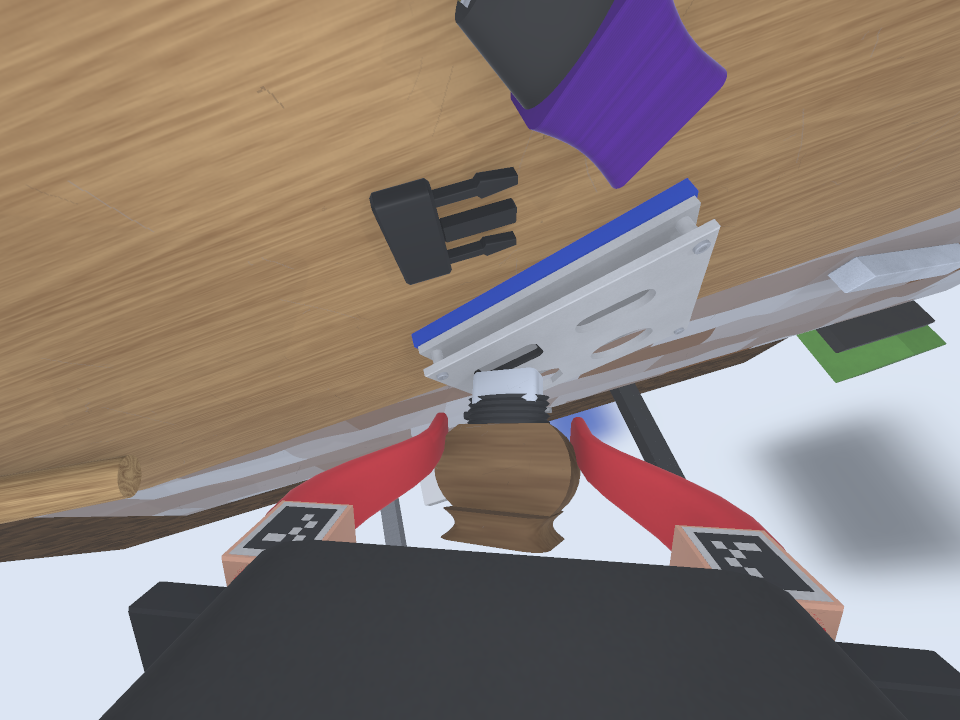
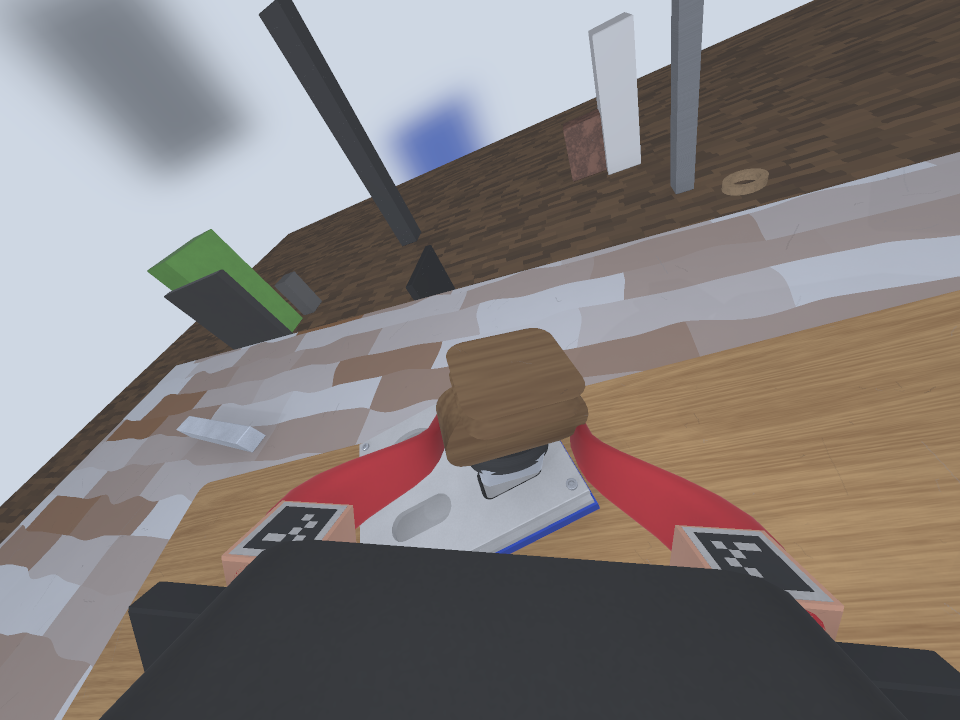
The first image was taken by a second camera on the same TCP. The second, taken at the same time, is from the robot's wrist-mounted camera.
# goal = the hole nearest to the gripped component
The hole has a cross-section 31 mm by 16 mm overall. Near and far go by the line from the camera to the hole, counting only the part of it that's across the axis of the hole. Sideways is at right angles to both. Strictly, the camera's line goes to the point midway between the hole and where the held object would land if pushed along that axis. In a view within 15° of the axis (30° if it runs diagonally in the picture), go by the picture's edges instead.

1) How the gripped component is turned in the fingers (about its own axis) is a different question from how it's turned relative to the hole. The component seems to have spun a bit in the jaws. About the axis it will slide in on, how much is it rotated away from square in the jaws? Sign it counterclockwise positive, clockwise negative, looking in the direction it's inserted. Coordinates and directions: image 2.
20°
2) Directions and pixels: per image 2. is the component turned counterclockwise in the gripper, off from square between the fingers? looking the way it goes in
yes
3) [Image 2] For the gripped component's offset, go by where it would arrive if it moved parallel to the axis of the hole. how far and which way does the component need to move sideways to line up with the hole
2.0 mm left
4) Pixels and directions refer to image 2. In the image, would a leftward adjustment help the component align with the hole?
Yes
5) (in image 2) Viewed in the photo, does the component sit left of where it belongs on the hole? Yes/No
No
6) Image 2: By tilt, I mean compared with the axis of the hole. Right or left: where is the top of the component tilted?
right
